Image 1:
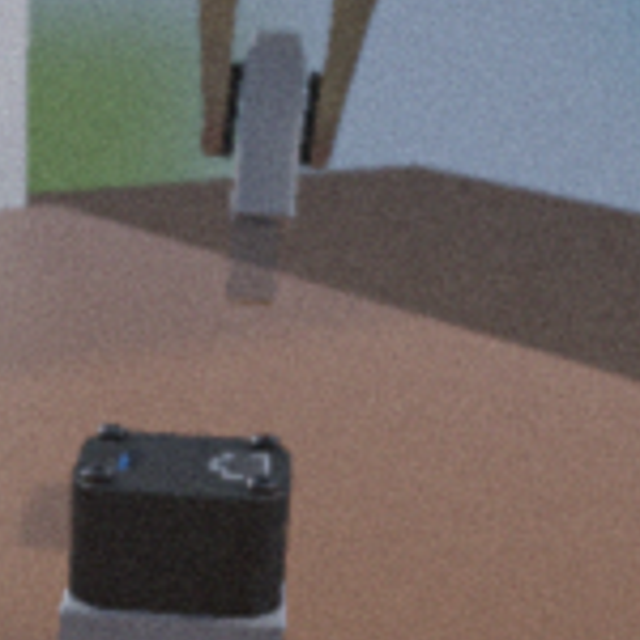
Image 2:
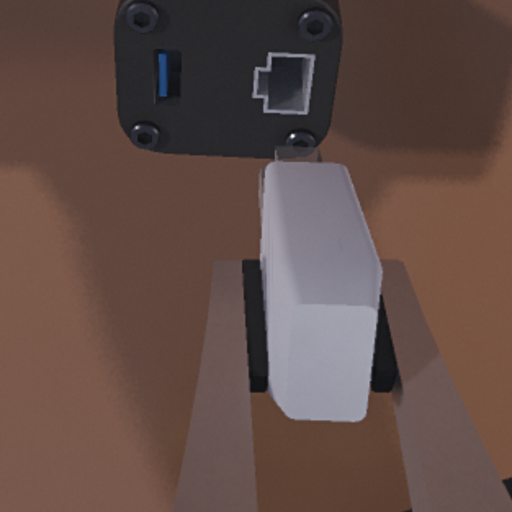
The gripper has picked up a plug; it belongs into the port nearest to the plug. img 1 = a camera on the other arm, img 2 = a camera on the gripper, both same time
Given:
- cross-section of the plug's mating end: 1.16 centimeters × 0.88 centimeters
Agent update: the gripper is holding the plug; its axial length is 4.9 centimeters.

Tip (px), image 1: (255, 302)
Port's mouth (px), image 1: (245, 466)
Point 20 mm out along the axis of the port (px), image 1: (251, 366)
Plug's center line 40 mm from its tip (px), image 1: (272, 89)
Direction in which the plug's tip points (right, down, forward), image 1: [-0.08, 1.00, 0.05]
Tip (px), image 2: (294, 180)
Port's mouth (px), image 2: (288, 84)
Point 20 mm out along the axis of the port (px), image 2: (291, 151)
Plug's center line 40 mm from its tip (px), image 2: (320, 317)
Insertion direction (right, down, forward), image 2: [0.06, -0.63, 0.77]
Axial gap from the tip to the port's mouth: 31.5 mm
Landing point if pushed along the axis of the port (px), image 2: (289, 69)
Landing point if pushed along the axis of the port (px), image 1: (245, 460)
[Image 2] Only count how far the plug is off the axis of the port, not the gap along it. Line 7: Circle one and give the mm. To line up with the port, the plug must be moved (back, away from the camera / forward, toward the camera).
Back, away from the camera, 3.3 mm
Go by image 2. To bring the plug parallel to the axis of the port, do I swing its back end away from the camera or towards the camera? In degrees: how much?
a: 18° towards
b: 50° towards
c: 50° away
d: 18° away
d
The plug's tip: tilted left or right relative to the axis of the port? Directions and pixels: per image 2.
Left
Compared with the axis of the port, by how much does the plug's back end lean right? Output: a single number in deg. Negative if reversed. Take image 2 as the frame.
3
